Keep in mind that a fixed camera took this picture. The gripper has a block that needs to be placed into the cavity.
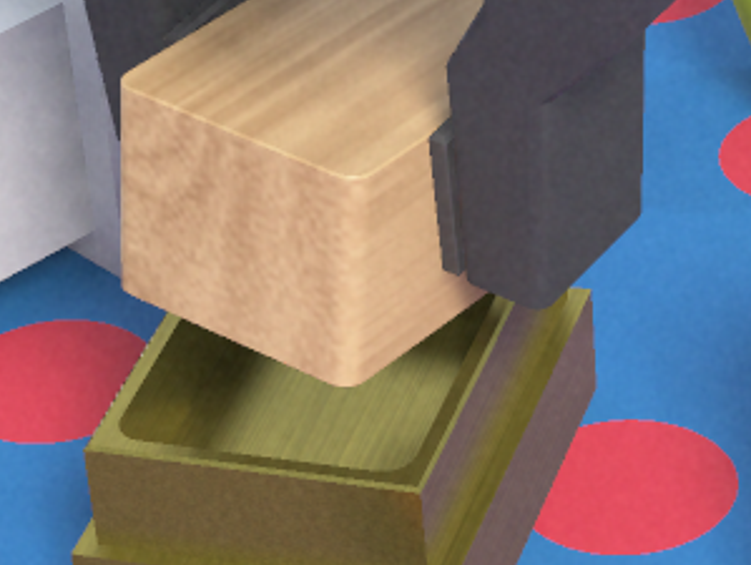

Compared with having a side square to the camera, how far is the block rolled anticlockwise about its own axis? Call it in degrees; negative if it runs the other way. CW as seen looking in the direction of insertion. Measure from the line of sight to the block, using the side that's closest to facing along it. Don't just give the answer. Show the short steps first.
Across its lower end, its midline runs from [255, 194] to [489, 293]
Square to the camera, that would run from [224, 237] to [516, 248]
So it's rolled about 36° clockwise
So: -36
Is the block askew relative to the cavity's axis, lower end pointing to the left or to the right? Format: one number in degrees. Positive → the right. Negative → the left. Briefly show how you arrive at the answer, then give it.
Lower end at [370, 243]
20 mm back along its center line: [377, 62]
If it were straight, that would be at [354, 65]
The difference has a component of 23.3 px to the right
At about 10.66 px/mm, that's 23.3 / 10.66 = 2.2 mm
Its tail end leans asin(2.2 / 20) = 6° that way, so its lower end points to the left
So: -6
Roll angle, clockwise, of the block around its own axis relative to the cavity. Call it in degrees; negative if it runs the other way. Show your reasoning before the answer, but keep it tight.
Across its lower end, its midline runs from [255, 194] to [489, 293]
Matched to the cavity, that would run from [232, 216] to [510, 270]
So it's rolled about 19° clockwise
So: 19
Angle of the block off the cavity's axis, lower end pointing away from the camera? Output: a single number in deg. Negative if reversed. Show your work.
If it were straight, the block would be seen about 57° from end-on
It's seen about 58° from end-on
Its tail end leans 58 - 57 = 1° further from the camera, so its lower end points nearer to the camera
So: -1
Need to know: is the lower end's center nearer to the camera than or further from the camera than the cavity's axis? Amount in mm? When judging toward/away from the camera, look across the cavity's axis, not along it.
nearer, 3.5 mm
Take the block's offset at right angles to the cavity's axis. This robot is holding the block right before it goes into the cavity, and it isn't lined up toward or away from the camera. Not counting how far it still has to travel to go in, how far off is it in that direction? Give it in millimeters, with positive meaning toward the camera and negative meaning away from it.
+3.5 mm
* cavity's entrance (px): [330, 320]
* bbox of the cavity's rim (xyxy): [109, 181, 538, 474]
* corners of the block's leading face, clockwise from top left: [111, 288], [389, 107], [619, 199], [349, 394]
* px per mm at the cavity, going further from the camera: 5.7
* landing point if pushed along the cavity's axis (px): [378, 335]
